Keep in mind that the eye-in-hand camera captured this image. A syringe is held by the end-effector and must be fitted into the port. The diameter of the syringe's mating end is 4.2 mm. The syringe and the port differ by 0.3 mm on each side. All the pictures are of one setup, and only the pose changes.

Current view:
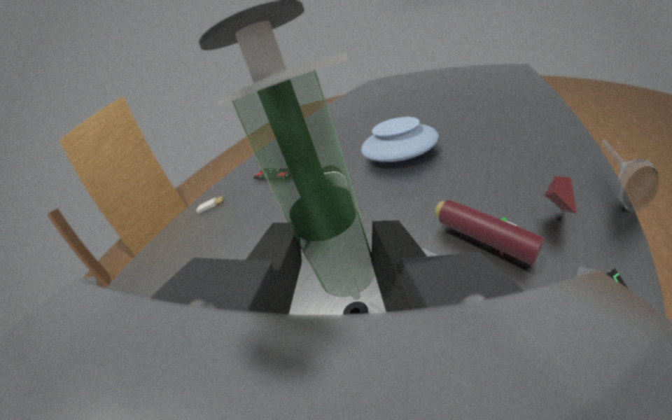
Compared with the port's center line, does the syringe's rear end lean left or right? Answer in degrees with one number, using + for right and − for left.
+3
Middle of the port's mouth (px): (355, 311)
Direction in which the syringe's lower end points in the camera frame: [0.28, 0.79, 0.55]

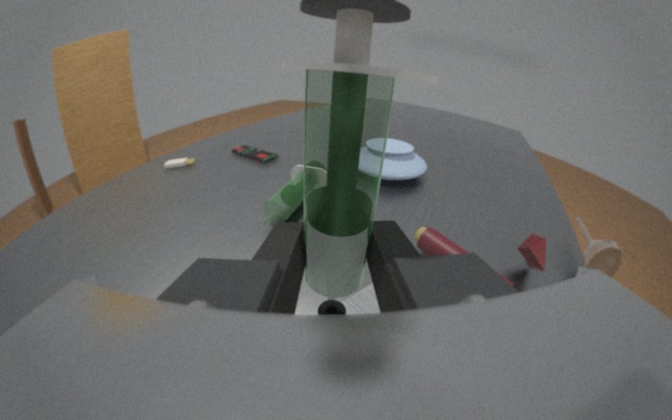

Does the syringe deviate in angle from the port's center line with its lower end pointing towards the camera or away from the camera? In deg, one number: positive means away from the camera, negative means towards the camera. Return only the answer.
0

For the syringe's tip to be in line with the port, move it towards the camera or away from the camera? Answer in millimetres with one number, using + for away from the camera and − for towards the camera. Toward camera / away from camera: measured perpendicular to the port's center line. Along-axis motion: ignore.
-3

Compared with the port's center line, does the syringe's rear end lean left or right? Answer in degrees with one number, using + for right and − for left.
+2
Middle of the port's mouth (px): (331, 310)
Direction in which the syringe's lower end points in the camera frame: [-0.06, 0.84, 0.54]

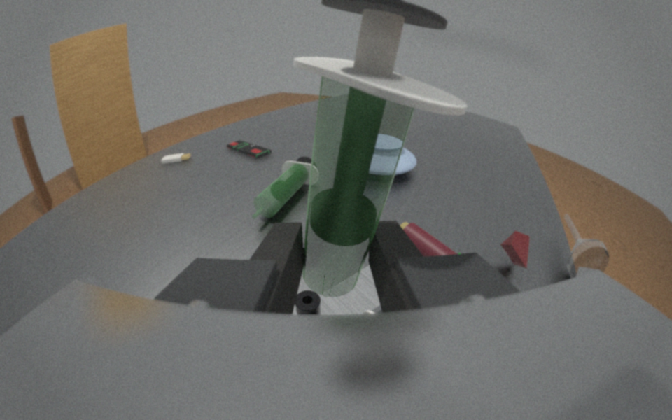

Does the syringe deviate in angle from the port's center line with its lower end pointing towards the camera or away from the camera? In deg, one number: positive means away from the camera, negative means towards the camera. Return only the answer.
+6

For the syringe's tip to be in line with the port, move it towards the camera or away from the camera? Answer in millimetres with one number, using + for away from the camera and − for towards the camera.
+2

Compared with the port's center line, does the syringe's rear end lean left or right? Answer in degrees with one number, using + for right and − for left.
+6
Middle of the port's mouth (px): (307, 300)
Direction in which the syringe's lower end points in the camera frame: [-0.14, 0.76, 0.64]

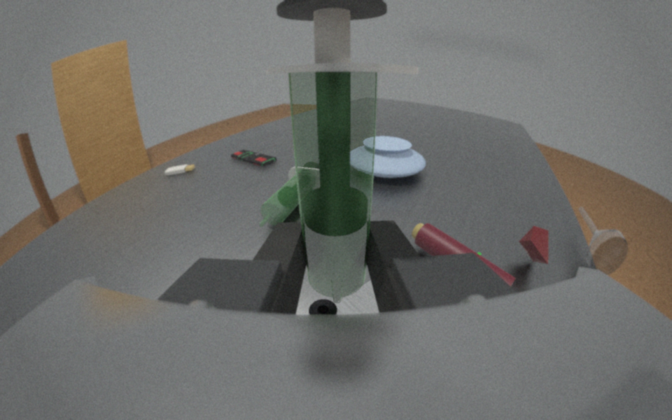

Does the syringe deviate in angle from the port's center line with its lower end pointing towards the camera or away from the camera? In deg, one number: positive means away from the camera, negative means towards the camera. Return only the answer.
0

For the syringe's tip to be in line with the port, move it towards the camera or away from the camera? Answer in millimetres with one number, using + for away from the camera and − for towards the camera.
-3

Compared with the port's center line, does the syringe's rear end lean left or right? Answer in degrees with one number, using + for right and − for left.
+1
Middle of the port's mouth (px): (322, 309)
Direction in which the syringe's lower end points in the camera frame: [0.02, 0.84, 0.54]

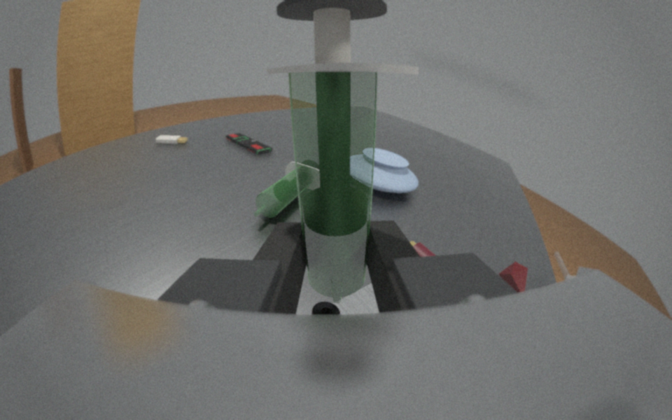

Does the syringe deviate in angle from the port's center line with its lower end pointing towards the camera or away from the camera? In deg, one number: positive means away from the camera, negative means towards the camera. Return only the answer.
+4

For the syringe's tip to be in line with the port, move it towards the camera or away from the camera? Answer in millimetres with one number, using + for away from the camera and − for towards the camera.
-5

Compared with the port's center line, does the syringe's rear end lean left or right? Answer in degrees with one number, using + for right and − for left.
-12
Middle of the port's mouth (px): (326, 312)
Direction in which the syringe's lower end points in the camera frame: [0.02, 0.84, 0.54]

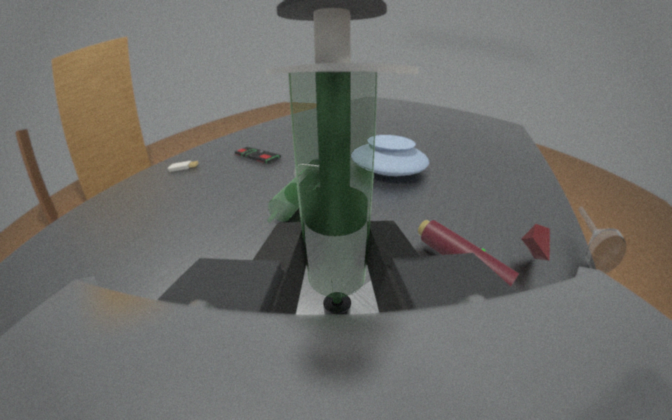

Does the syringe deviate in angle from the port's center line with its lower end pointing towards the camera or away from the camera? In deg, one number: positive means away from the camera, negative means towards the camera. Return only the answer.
0

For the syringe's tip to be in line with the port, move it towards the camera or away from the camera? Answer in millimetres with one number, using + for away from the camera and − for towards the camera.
0

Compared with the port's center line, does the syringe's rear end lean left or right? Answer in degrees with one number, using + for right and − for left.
0
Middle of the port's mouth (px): (337, 302)
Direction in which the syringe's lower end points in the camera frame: [0.02, 0.84, 0.54]

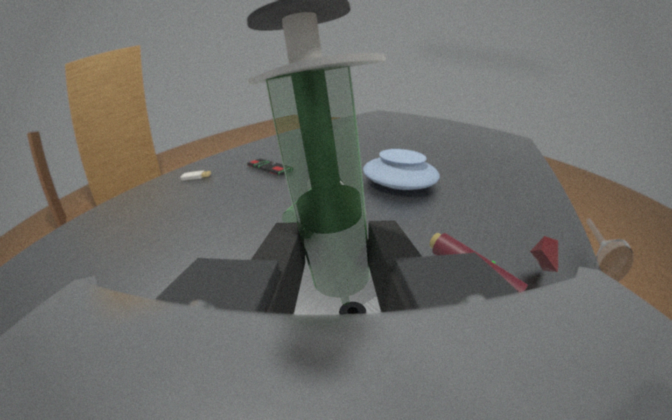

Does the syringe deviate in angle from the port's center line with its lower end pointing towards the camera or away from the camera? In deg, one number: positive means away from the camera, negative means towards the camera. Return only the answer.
+1

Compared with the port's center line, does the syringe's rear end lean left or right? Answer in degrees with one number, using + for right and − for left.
-6
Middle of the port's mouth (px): (352, 311)
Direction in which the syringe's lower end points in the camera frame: [0.13, 0.86, 0.50]

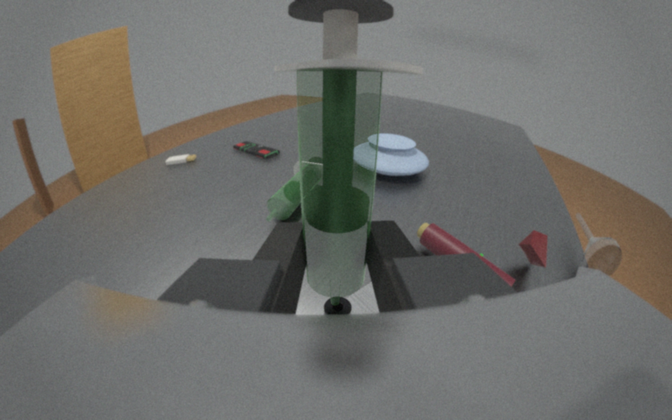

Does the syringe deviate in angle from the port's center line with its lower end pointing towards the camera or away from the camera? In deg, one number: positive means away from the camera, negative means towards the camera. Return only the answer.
-4

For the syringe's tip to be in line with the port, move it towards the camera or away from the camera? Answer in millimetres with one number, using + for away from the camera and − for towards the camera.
0

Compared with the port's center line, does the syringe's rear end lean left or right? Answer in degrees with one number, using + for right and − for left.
0
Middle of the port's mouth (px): (337, 306)
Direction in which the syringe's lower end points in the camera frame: [-0.02, 0.86, 0.51]
